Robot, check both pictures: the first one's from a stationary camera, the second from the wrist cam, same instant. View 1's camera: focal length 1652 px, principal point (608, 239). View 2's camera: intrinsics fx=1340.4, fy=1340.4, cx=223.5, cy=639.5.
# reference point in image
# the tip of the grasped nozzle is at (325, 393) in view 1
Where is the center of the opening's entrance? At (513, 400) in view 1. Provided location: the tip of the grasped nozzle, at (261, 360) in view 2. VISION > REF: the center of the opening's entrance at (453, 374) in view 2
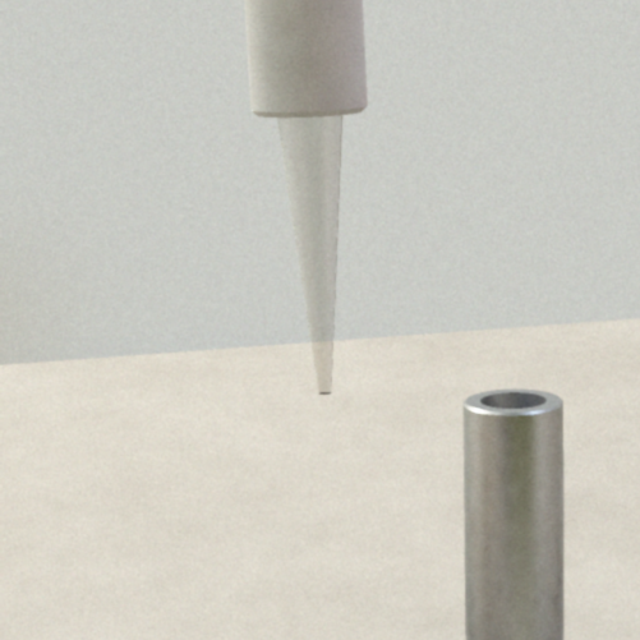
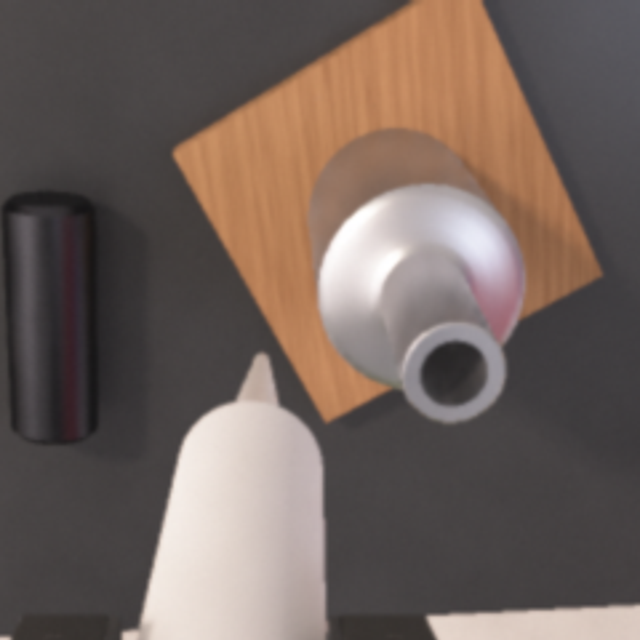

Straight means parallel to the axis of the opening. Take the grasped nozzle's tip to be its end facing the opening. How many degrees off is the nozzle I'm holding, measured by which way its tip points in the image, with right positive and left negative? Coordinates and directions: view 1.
2°
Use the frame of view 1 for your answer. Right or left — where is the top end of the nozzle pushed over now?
It is pushed over to the left.
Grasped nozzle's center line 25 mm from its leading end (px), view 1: (317, 252)
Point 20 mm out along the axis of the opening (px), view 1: (512, 288)
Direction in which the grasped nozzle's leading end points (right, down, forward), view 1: [0.03, 0.99, 0.15]
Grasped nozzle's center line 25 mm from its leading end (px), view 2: (256, 409)
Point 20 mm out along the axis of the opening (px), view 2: (469, 413)
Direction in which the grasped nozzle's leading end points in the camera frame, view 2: [0.06, -0.48, 0.87]
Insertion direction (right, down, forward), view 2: [0.03, -0.49, 0.87]
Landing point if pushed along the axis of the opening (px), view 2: (261, 357)
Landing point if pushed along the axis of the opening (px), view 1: (325, 401)
